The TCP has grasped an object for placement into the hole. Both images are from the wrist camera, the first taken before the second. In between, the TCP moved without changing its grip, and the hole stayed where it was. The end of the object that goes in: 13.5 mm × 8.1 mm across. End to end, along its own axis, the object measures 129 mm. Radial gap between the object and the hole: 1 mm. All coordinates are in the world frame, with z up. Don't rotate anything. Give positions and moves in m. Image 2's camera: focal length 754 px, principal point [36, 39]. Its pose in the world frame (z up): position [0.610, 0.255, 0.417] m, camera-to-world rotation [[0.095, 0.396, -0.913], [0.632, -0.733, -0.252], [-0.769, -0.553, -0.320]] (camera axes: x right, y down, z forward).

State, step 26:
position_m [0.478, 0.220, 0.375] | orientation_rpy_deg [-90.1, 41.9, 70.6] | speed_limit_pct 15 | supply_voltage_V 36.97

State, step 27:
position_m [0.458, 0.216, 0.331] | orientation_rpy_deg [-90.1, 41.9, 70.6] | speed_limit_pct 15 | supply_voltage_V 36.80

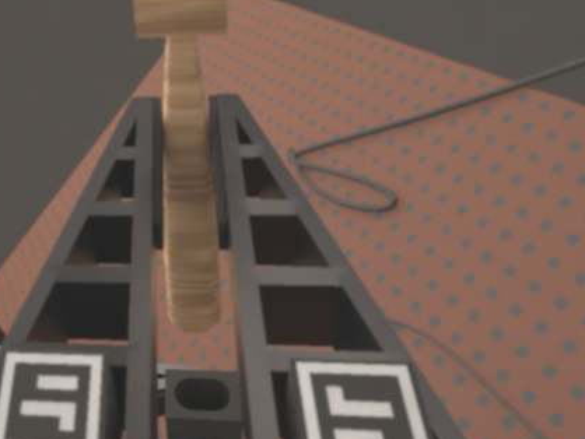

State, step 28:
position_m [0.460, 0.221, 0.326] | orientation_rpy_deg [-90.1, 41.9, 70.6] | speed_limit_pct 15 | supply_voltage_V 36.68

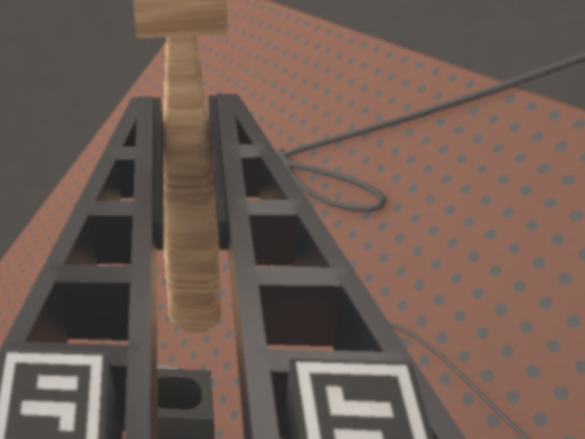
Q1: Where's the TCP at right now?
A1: [0.460, 0.221, 0.326]
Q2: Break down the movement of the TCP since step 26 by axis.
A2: [-0.018, 0.001, -0.049]
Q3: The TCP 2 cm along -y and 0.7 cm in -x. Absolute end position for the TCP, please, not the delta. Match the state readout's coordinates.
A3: [0.453, 0.201, 0.326]
